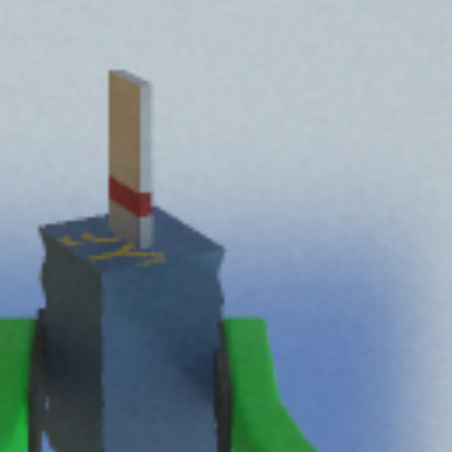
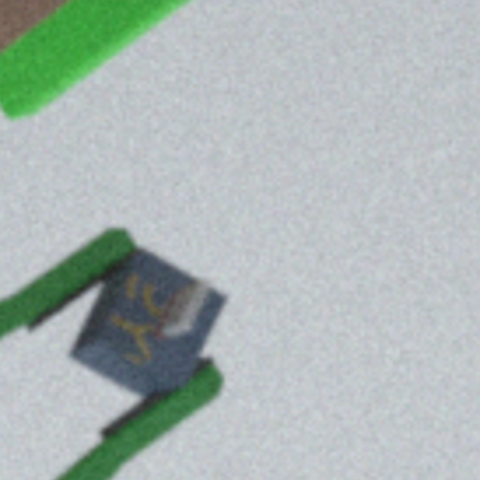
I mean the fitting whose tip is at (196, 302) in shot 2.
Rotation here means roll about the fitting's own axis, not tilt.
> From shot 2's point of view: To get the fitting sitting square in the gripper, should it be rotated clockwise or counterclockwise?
Clockwise
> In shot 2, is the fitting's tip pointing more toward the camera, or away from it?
Toward
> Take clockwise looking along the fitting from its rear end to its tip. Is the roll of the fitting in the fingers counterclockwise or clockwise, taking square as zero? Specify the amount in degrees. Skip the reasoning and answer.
Clockwise, 27.8°
